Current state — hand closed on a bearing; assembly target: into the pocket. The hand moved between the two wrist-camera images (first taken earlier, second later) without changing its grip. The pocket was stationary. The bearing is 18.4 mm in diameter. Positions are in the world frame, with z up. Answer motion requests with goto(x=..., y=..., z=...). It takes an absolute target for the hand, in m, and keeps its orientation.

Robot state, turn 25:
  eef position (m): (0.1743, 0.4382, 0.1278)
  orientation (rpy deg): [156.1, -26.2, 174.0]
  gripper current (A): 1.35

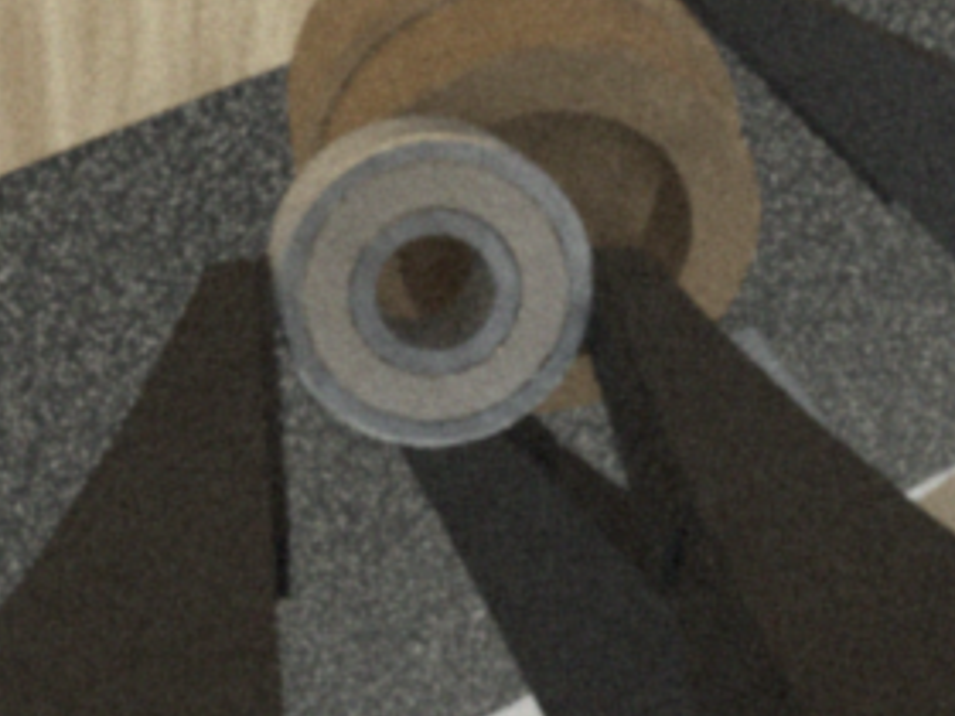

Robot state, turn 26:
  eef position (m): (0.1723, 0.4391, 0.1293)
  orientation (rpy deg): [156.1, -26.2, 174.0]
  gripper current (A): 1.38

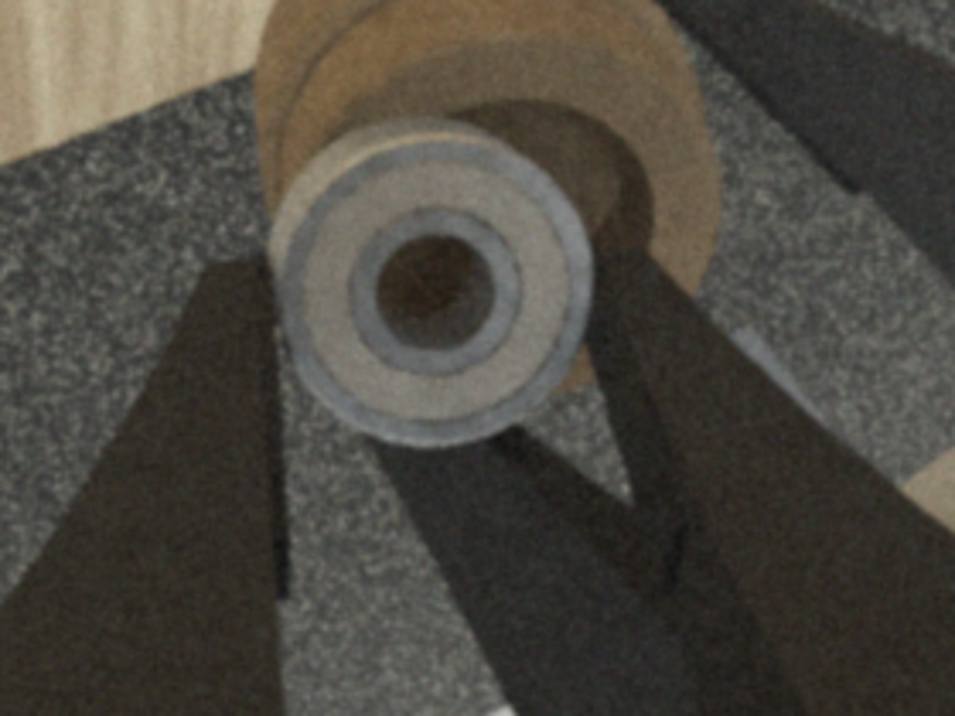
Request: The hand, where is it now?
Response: (0.1723, 0.4391, 0.1293)
